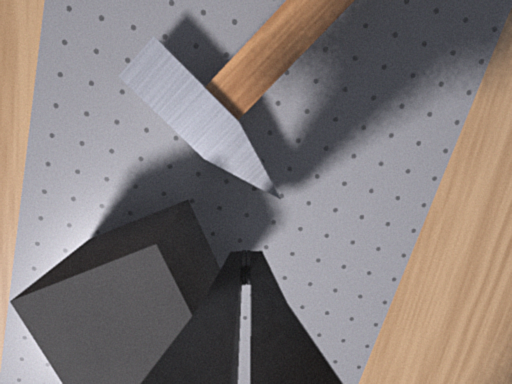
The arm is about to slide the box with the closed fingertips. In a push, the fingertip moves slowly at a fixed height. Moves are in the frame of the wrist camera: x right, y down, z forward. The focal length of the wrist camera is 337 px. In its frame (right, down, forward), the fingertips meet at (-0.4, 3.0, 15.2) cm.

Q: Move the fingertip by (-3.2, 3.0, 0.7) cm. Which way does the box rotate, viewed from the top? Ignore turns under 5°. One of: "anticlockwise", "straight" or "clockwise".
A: clockwise

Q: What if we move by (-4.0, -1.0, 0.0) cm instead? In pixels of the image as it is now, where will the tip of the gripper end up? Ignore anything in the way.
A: (158, 237)

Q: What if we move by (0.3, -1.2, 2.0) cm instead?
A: (254, 228)
